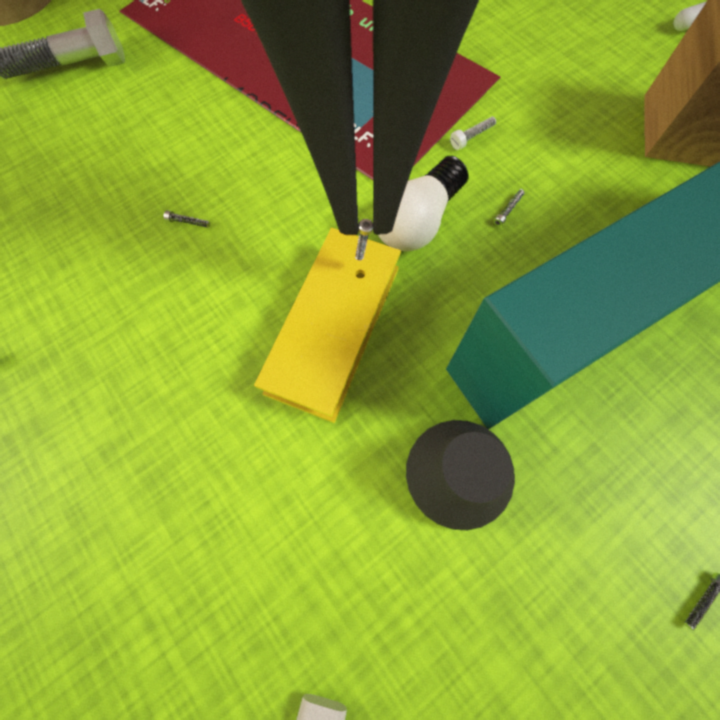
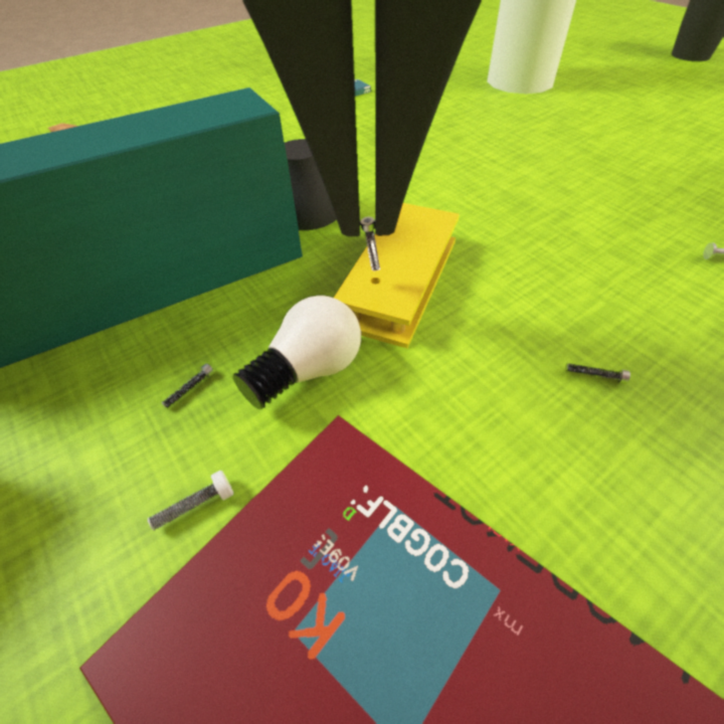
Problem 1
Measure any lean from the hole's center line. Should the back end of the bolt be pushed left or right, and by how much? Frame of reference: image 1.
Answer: Left, 8°
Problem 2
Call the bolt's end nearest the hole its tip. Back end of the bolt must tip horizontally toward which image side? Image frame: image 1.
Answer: Left
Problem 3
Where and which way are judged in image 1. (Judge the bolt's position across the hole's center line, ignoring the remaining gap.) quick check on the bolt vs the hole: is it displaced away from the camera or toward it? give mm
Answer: away from the camera, 2.5 mm
